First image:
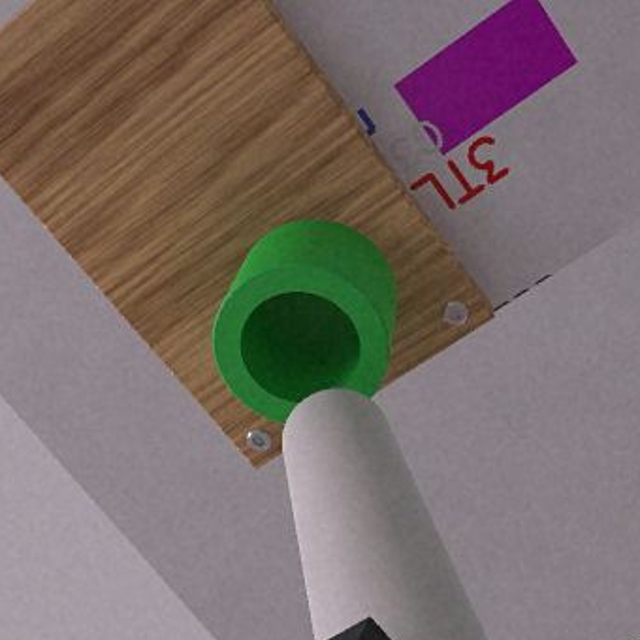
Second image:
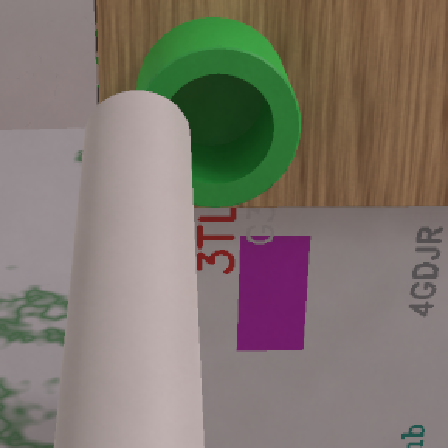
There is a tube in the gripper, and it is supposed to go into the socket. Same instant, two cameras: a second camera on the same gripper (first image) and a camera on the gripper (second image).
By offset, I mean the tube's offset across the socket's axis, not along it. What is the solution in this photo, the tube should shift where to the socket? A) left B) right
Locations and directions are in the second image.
B
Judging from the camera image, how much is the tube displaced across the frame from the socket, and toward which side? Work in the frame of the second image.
14.3 mm toward the left
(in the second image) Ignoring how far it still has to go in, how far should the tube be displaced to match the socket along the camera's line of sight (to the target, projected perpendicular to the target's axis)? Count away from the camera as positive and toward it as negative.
+2.5 mm
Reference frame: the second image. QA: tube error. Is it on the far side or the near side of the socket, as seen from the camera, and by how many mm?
Near side, 2.5 mm
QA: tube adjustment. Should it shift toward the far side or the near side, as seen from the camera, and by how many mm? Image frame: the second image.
Far side, 2.5 mm
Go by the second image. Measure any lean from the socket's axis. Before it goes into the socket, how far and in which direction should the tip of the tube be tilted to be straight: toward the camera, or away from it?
15° away from the camera
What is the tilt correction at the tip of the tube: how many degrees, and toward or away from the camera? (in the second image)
15° away from the camera
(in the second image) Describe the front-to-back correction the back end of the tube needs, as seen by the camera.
Leaning toward the camera
